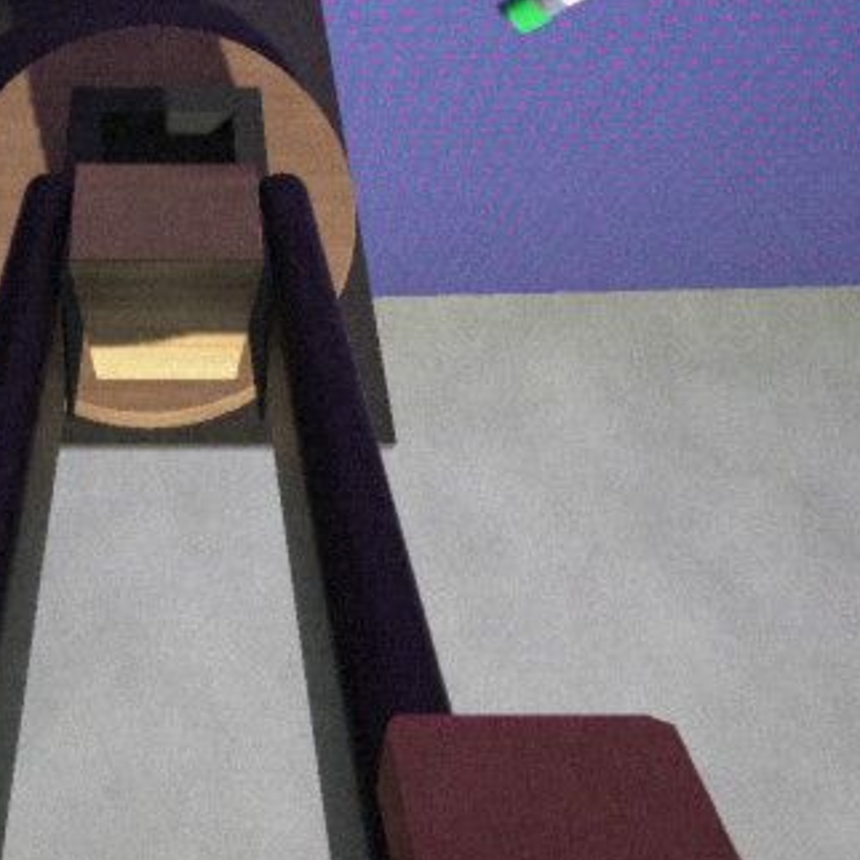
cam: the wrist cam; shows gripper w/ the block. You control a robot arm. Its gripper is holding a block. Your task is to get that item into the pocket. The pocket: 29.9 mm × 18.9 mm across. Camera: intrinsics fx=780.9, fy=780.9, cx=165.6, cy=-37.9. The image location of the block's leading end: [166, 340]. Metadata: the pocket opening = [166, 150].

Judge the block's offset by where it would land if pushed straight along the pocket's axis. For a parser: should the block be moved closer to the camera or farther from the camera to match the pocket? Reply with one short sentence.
It should be moved farther from the camera.
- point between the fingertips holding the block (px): [166, 234]
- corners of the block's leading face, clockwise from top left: [101, 302], [230, 302], [234, 379], [97, 379]
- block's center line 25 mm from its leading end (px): [166, 291]
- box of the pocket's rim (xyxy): [93, 112, 238, 192]
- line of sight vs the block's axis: 16 degrees
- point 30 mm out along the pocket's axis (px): [165, 72]
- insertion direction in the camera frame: [0.00, 0.66, 0.75]
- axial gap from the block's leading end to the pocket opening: 2 mm
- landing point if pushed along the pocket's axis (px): [166, 342]
